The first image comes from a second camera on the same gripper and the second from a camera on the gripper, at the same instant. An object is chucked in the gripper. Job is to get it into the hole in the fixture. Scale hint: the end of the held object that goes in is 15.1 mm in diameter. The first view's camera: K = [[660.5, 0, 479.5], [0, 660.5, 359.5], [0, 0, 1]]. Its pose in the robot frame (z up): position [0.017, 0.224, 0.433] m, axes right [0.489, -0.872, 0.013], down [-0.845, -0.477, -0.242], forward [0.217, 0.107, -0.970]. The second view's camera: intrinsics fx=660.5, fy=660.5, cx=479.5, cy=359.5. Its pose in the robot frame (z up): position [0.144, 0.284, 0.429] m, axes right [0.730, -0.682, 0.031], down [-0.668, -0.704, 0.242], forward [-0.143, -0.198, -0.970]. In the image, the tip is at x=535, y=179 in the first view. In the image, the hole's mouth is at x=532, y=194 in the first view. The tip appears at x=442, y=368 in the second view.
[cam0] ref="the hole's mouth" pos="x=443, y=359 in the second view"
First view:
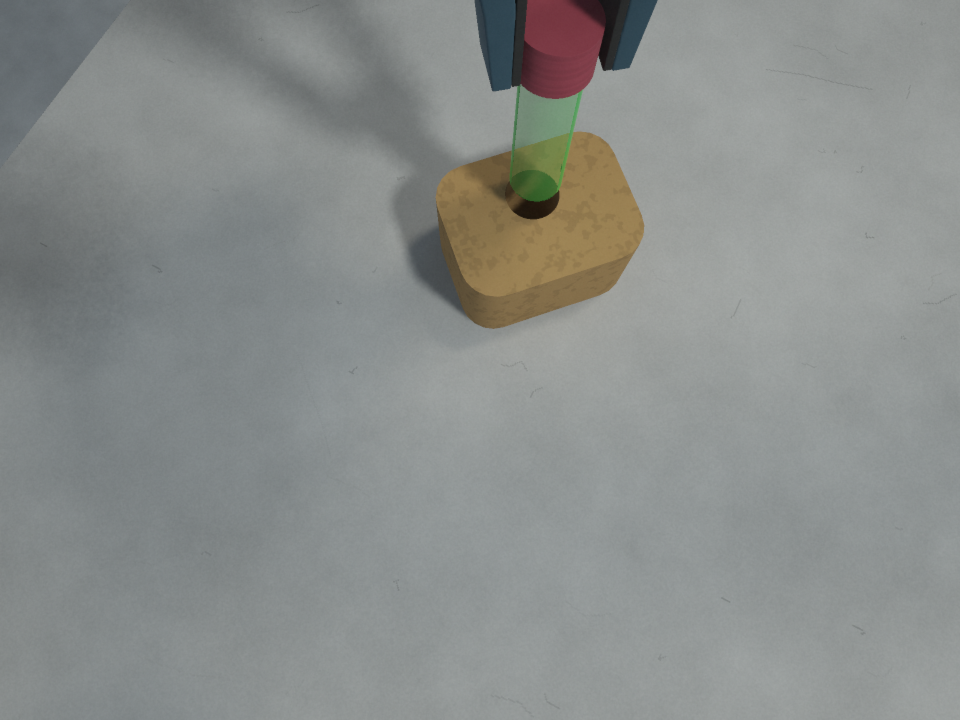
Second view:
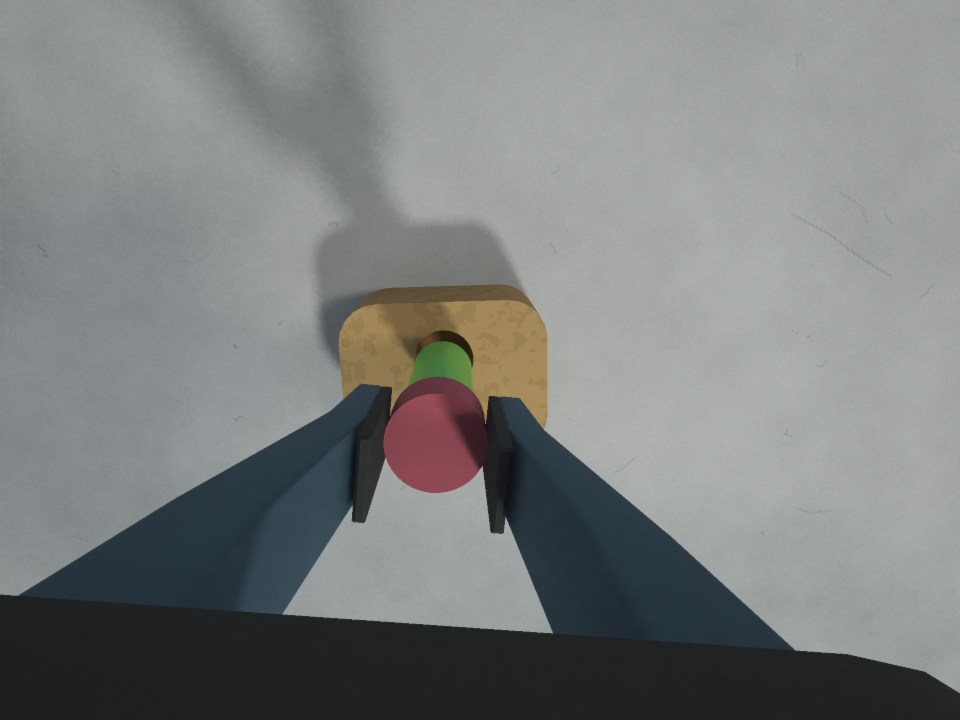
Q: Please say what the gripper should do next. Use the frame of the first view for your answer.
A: Swing the object's tail end 2.0 deg toward the camera, pivoting on its tip. Then slide it straight in.
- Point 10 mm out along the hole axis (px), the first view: x=535, y=177
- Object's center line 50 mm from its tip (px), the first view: x=555, y=54
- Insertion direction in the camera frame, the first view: [-0.01, 0.24, 0.97]
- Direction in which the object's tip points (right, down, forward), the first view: [0.00, 0.28, 0.96]
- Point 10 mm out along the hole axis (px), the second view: x=442, y=368
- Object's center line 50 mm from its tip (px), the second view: x=437, y=426
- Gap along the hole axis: 9.2 mm
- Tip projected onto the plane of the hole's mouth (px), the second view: x=443, y=360
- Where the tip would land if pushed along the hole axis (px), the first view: x=532, y=195
